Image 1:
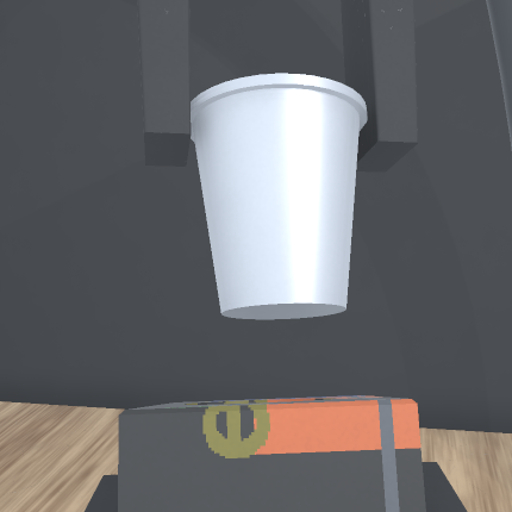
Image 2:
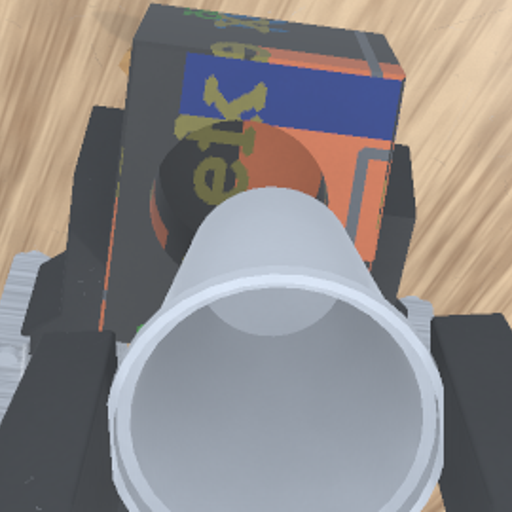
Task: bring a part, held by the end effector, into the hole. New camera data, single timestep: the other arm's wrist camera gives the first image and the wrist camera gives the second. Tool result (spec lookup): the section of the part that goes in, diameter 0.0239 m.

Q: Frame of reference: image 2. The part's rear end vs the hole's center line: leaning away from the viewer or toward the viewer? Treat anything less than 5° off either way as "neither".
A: neither

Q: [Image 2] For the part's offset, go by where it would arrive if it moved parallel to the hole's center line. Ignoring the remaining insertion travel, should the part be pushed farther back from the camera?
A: No.

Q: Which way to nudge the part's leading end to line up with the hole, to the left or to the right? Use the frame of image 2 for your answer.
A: Left

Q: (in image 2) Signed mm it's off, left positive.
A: -4.9 mm
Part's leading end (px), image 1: x=283, y=312
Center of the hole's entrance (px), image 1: x=260, y=401
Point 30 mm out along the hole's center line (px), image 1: x=255, y=246
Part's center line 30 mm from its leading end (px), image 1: x=277, y=164
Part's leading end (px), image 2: x=271, y=264
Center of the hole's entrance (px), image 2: x=239, y=205
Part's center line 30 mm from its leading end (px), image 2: x=275, y=381
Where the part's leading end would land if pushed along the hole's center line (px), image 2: x=269, y=217
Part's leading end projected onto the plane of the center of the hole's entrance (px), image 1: x=287, y=400

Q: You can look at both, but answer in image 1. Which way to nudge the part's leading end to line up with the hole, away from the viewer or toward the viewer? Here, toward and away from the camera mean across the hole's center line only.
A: Away

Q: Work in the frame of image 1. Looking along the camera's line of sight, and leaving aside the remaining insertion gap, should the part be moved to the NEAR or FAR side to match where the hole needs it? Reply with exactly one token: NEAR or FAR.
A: FAR
